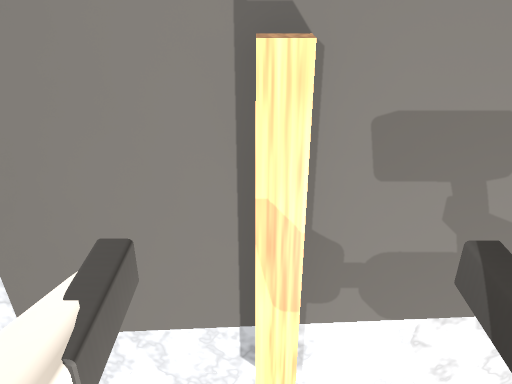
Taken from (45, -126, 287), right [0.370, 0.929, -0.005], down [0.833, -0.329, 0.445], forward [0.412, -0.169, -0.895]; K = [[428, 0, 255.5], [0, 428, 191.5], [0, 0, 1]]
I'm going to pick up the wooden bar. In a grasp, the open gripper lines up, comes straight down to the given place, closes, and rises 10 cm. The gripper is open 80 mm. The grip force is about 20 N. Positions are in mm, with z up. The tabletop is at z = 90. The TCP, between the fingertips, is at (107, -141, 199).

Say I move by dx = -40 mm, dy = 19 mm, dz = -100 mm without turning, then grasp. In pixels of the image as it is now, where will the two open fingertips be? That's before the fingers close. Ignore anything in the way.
(192, 28) and (387, 29)

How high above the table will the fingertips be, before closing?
9 mm

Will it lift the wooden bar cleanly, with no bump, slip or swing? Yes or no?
Yes

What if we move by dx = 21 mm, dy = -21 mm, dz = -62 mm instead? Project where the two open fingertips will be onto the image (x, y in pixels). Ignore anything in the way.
(155, 225) and (351, 226)

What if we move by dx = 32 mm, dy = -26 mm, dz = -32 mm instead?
(139, 299) and (363, 300)

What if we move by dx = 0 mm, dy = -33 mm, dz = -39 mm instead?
(81, 222) and (313, 223)

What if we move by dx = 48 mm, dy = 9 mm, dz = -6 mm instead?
(245, 361) and (509, 363)

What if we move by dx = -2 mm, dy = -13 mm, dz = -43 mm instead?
(133, 193) and (367, 194)

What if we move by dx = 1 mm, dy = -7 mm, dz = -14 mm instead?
(130, 241) and (413, 242)

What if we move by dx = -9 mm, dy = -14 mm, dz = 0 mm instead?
(68, 249) and (394, 251)
